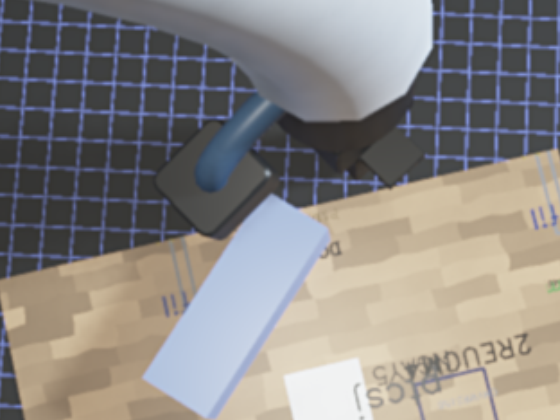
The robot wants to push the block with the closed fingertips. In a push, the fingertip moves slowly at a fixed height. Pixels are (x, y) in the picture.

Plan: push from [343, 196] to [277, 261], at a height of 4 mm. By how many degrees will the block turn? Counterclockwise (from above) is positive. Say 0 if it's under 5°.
0
